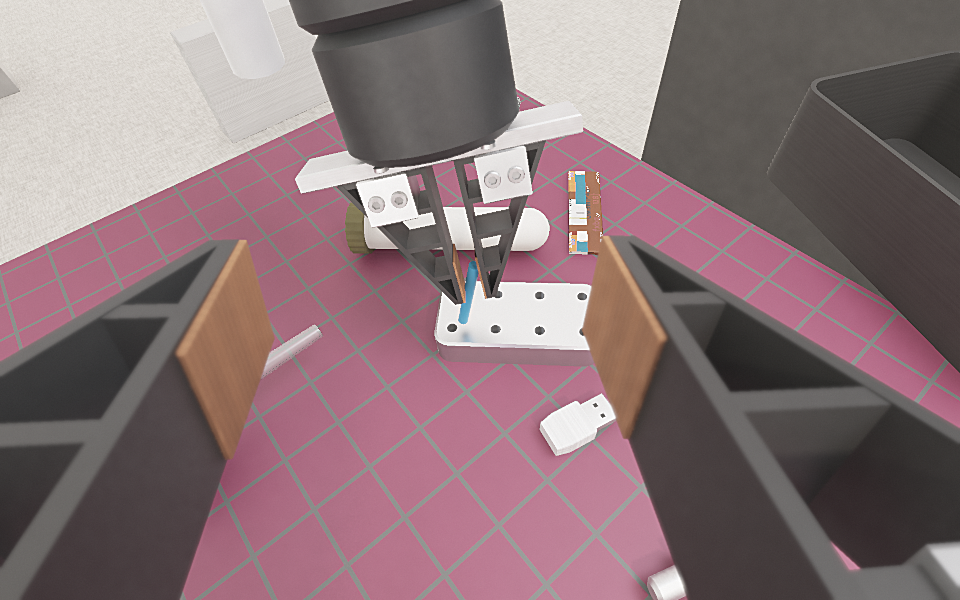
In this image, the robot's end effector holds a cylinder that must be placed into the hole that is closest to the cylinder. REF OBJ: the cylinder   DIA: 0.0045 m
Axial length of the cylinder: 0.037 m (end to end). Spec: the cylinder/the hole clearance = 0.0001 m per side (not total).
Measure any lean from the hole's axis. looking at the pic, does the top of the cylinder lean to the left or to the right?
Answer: right

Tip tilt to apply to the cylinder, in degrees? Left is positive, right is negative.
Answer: -11°
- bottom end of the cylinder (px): (463, 320)
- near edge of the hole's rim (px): (452, 332)
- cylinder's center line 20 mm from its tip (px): (468, 292)
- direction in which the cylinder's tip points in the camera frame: [-0.15, 0.61, 0.78]
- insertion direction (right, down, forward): [0.05, 0.60, 0.80]
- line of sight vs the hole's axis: 34°
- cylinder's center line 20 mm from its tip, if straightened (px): (459, 292)
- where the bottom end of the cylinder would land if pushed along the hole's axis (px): (464, 327)
